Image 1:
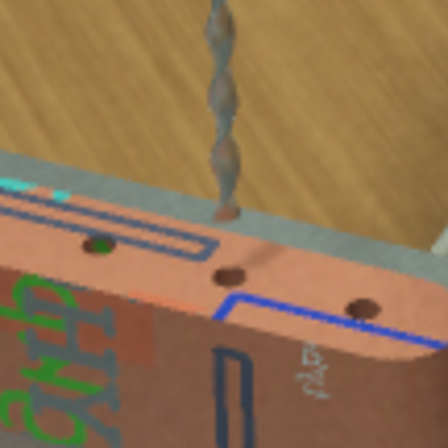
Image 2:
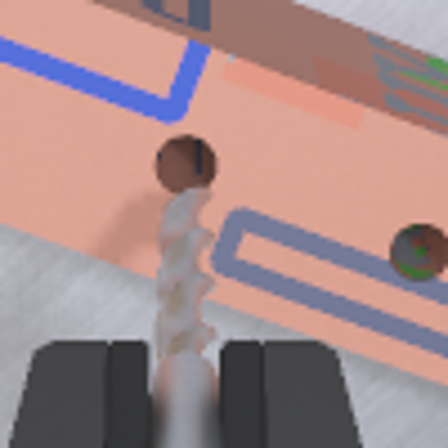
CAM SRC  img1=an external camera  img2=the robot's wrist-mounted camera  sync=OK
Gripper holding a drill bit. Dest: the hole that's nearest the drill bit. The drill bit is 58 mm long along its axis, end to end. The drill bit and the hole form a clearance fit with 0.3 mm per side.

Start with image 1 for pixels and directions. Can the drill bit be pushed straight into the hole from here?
Yes. It's lined up and straight, so guide it straight in.
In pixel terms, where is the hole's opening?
(229, 277)
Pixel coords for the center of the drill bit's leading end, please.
(226, 217)
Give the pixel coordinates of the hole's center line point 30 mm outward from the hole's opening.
(220, 56)
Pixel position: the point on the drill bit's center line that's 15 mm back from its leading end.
(222, 107)
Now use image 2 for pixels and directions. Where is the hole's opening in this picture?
(185, 165)
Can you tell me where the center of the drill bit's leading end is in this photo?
(187, 202)
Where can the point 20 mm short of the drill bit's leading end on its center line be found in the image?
(186, 307)
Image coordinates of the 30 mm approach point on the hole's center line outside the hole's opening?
(186, 319)
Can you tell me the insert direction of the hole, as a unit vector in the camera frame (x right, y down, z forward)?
[0.00, -0.42, 0.91]
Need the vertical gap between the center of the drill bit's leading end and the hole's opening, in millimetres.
8.3
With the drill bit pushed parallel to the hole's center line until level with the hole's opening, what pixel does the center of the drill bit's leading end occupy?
(186, 165)
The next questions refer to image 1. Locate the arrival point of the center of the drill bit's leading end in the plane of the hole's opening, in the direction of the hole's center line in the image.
(229, 277)
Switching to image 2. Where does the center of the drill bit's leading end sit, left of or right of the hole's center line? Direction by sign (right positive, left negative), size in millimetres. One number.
0.1
